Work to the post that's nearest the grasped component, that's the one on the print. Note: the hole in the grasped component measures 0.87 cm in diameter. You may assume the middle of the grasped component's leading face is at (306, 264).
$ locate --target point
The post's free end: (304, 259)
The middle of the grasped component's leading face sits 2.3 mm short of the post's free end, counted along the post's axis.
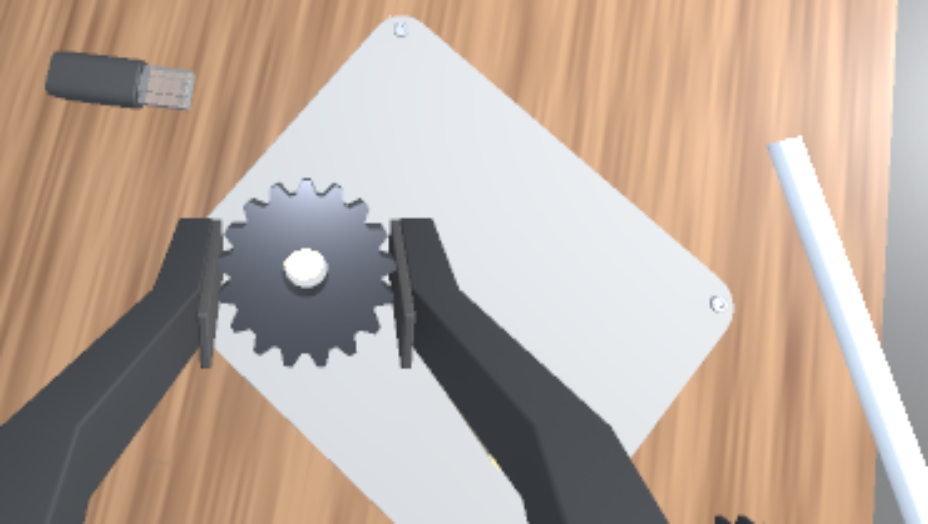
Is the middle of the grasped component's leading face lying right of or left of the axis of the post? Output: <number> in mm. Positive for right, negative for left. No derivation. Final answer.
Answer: 0.4
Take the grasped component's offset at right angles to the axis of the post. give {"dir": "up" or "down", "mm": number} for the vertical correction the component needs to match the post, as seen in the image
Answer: {"dir": "up", "mm": 0.9}
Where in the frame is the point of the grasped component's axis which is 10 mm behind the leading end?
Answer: (305, 272)
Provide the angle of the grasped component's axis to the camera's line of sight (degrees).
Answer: 9°
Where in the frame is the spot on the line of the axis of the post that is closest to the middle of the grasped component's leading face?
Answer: (304, 260)
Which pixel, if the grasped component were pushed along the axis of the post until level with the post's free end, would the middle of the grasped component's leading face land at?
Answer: (306, 263)
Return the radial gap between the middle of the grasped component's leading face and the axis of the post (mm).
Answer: 1.0 mm
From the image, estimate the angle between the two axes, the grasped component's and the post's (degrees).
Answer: 4°
